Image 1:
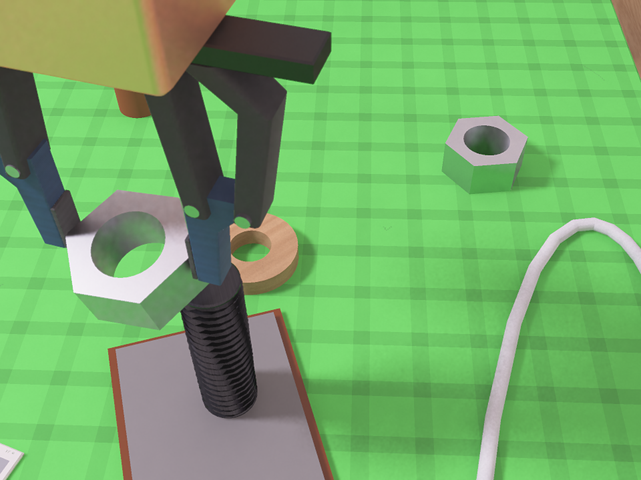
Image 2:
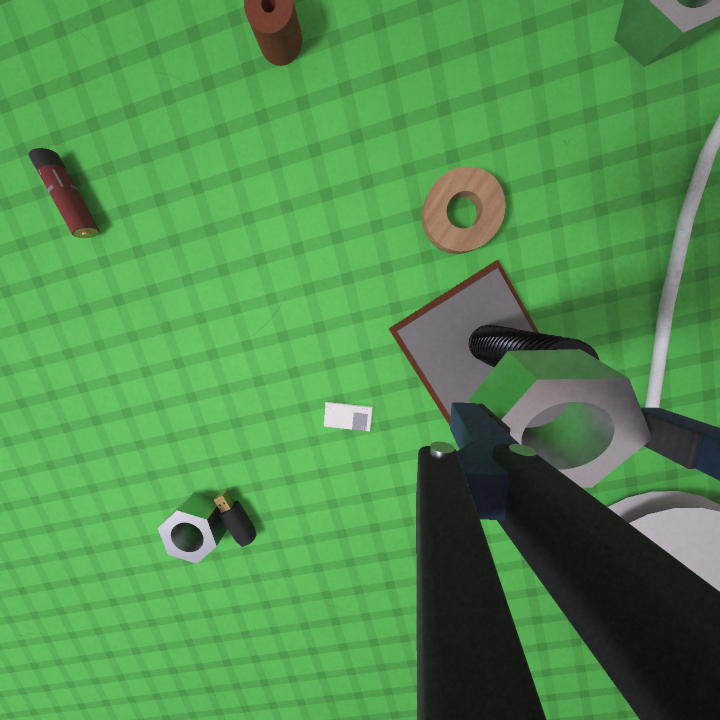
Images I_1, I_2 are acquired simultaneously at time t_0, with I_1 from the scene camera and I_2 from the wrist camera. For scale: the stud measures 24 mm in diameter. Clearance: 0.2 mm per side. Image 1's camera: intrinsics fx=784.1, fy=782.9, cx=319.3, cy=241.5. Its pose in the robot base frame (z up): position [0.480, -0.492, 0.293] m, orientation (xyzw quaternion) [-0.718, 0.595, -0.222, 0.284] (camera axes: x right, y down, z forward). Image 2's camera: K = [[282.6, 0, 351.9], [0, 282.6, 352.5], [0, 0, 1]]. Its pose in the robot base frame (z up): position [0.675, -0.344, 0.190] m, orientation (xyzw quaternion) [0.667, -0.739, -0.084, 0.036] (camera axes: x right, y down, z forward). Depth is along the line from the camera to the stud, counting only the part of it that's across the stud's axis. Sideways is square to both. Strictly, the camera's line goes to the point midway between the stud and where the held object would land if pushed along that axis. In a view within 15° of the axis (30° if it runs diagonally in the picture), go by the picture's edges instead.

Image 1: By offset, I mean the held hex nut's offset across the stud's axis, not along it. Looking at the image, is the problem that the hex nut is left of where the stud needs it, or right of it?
It's left of it.

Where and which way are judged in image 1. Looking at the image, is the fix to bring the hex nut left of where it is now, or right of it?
The fix is to bring it right.

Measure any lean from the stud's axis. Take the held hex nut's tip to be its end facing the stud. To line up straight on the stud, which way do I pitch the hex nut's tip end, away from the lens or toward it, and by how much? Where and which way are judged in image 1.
Toward the lens, 9°

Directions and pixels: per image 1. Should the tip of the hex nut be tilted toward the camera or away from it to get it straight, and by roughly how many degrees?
Toward the camera, 9°

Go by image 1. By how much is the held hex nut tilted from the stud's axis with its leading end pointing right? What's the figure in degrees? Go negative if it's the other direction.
10

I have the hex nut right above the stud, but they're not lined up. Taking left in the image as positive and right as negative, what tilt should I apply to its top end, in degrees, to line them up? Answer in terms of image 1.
-10°
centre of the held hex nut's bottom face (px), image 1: [148, 274]
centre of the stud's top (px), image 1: [207, 280]
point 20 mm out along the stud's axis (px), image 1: [200, 241]
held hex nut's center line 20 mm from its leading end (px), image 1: [128, 244]
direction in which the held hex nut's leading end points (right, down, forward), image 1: [0.13, 0.50, 0.85]
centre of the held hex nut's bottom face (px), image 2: [532, 399]
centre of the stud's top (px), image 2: [569, 370]
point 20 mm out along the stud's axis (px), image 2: [614, 385]
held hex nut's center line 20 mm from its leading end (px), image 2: [565, 436]
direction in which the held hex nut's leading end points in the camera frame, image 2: [0.11, -0.39, 0.91]
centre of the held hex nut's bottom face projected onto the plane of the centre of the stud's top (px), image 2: [520, 392]
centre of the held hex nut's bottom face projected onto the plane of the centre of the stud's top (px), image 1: [152, 289]

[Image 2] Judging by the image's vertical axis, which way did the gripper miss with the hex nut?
Down
